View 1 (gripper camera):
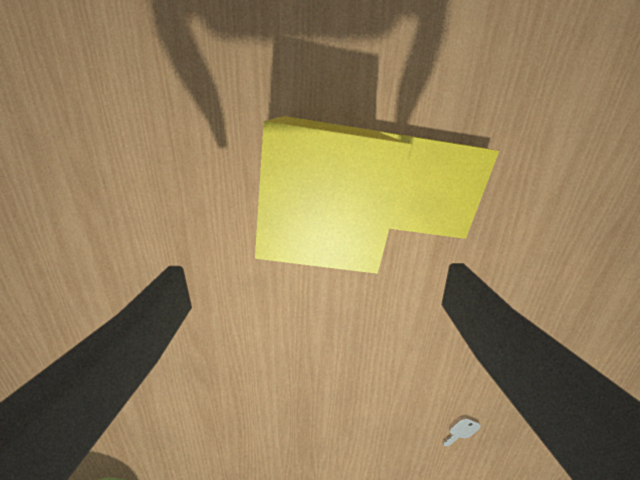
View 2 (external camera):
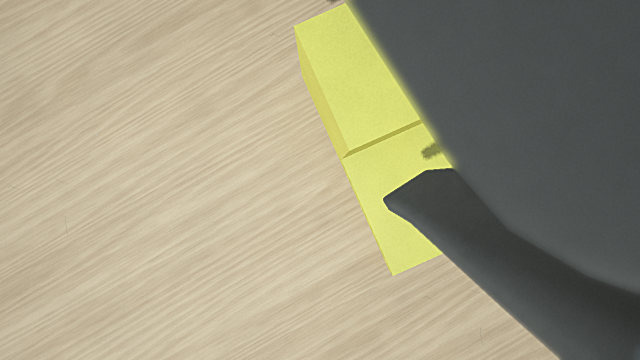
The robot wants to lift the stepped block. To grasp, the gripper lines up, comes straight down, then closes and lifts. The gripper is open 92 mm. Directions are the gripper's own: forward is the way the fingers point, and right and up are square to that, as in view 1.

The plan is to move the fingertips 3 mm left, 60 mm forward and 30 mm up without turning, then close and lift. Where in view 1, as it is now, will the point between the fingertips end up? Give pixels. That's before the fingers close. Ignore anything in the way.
[311, 170]

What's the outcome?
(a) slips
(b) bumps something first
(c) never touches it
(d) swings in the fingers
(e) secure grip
e

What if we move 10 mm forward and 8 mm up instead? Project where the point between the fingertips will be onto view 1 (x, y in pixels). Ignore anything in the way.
[316, 254]

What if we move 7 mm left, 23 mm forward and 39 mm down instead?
[302, 329]
